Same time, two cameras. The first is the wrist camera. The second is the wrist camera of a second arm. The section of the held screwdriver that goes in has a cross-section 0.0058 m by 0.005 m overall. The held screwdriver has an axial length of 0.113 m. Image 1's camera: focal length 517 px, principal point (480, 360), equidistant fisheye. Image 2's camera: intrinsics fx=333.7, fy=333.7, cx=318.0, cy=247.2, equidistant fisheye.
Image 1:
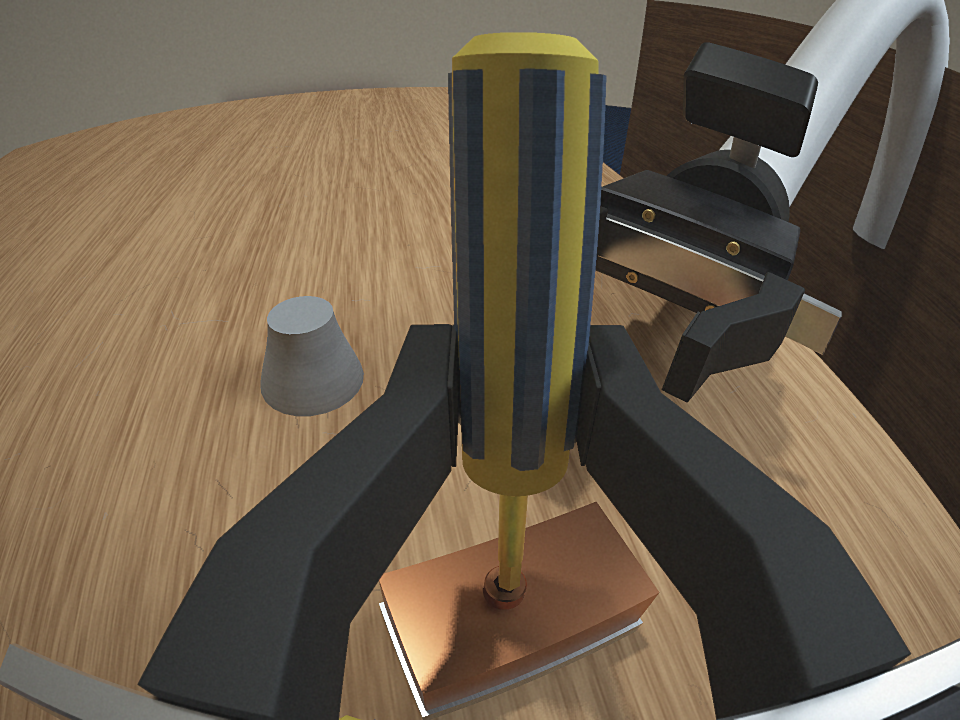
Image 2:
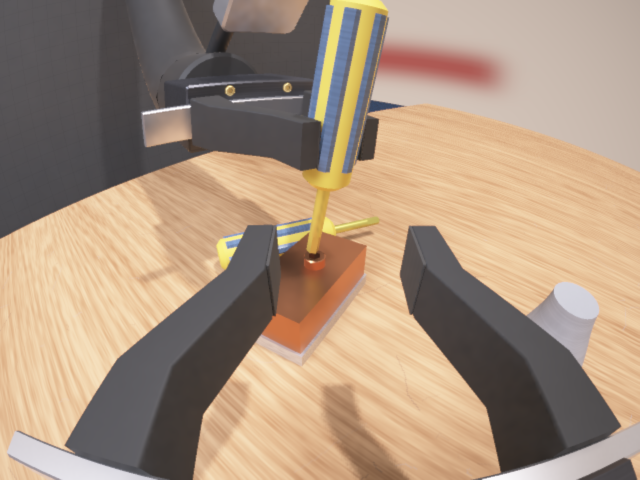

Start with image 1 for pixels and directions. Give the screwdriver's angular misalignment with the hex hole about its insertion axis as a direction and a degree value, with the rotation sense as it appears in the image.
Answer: clockwise 24 deg
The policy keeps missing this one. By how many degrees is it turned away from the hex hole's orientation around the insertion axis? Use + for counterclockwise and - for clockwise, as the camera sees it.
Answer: -24°
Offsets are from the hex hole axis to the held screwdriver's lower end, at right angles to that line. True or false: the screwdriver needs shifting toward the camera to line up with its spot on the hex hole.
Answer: False
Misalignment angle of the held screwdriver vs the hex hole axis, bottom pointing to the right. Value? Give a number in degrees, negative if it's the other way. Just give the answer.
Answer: +6
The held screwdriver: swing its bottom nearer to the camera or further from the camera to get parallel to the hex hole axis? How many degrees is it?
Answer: Further, 8 deg
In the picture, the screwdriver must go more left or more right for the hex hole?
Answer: More left
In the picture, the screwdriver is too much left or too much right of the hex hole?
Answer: Too much right
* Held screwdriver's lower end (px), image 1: (509, 582)
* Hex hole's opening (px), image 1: (505, 582)
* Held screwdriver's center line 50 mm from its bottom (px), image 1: (517, 417)
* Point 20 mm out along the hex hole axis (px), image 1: (515, 542)
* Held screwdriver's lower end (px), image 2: (312, 250)
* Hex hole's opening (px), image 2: (314, 255)
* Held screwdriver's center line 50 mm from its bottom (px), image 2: (330, 154)
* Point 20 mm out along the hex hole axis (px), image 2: (314, 219)
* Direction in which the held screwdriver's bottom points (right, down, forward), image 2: [-0.16, 0.77, 0.62]
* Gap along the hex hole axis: 2.6 mm
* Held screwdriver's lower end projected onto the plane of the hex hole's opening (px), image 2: (312, 254)
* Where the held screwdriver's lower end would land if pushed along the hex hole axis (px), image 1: (507, 587)
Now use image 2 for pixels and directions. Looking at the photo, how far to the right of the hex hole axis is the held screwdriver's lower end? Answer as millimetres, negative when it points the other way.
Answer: -1.1
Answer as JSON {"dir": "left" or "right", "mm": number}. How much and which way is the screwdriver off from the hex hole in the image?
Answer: {"dir": "left", "mm": 1.1}
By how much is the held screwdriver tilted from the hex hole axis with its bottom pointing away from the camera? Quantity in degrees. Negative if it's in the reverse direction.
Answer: +5
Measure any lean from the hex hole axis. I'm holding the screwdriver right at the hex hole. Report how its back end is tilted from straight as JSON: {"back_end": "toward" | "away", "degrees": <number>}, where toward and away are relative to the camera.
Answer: {"back_end": "toward", "degrees": 5}
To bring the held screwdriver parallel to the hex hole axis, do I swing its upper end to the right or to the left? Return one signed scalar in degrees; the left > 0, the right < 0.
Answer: +8
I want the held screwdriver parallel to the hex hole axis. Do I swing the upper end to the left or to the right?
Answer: Left
